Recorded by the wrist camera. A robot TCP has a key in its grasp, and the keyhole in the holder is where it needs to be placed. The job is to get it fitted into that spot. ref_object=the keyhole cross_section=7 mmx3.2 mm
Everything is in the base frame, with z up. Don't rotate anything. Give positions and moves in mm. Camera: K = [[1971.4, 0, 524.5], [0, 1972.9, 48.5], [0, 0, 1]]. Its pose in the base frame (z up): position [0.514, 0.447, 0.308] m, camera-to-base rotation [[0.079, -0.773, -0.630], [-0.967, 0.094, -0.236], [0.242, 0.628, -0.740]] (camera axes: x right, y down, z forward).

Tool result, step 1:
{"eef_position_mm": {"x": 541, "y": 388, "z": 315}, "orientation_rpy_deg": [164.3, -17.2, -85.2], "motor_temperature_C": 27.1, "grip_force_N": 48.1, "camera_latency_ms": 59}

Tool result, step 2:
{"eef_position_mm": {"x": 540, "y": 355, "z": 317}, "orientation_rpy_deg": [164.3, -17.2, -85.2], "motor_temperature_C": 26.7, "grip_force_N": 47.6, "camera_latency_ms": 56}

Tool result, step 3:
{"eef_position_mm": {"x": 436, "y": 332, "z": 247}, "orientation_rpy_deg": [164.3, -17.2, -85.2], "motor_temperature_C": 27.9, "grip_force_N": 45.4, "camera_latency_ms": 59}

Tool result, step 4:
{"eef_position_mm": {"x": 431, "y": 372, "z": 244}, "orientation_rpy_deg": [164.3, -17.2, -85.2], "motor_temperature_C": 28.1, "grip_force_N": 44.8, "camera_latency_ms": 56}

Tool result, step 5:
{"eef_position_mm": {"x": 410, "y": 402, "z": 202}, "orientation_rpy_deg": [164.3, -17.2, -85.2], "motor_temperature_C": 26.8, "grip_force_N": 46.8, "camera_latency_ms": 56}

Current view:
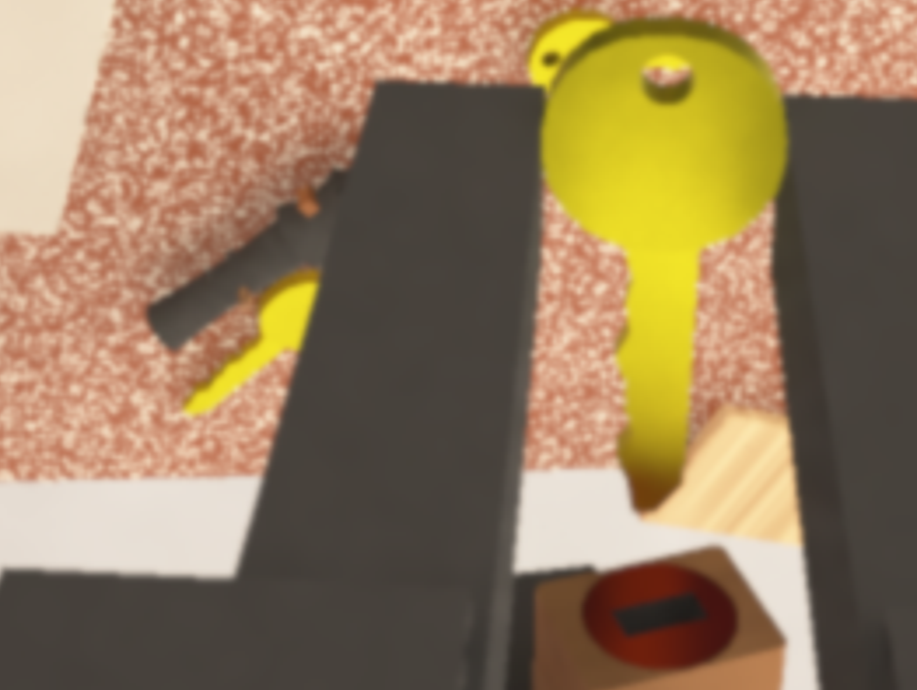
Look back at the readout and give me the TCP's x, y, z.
{"x": 410, "y": 402, "z": 202}

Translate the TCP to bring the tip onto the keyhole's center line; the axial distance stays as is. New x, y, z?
{"x": 413, "y": 404, "z": 212}

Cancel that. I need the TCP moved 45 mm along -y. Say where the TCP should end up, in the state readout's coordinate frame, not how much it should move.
{"x": 410, "y": 357, "z": 202}
